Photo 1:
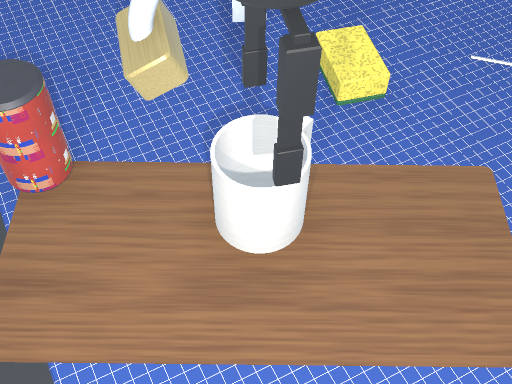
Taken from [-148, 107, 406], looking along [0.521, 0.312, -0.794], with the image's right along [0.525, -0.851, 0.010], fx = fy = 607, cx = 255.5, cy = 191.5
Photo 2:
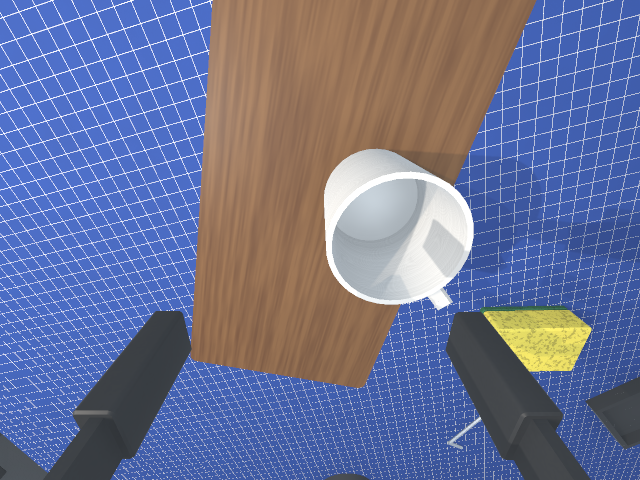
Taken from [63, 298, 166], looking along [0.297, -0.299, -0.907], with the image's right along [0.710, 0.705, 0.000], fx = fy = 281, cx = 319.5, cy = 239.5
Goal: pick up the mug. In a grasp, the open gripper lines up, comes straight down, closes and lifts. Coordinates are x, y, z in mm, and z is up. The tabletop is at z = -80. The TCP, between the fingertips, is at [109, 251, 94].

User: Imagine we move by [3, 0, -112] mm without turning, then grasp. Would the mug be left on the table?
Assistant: No.

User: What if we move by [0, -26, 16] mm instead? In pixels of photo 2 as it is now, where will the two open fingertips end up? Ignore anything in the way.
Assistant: [117, 415] and [399, 416]

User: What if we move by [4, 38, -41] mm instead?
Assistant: [287, 218] and [489, 219]

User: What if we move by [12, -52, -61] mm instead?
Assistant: [200, 316] and [344, 317]

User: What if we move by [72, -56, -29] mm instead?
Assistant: [264, 417] and [417, 418]
